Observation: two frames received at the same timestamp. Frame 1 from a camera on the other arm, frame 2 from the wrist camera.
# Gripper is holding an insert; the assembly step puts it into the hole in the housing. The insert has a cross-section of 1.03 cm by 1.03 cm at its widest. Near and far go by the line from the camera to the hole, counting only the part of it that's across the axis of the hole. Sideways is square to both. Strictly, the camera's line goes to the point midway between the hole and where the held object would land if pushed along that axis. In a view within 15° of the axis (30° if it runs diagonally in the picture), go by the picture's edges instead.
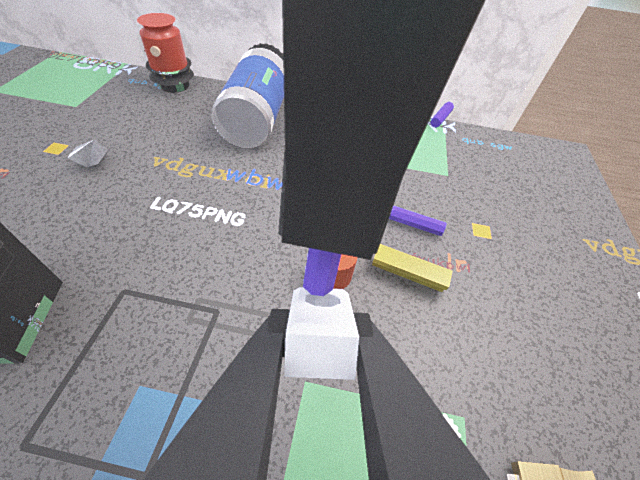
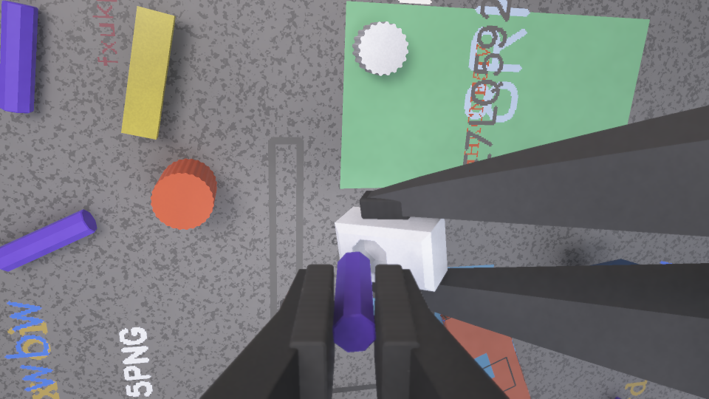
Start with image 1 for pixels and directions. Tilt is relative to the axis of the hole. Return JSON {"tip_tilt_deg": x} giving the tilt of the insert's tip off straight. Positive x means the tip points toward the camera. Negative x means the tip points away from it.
{"tip_tilt_deg": -27}
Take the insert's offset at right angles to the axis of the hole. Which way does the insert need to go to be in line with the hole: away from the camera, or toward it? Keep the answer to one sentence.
It needs to go toward the camera.
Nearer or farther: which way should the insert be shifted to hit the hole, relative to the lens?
Nearer
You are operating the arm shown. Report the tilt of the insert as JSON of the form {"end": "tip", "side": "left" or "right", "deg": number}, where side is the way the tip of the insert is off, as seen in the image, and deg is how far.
{"end": "tip", "side": "left", "deg": 6}
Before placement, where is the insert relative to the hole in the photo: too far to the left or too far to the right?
It's too far to the left.
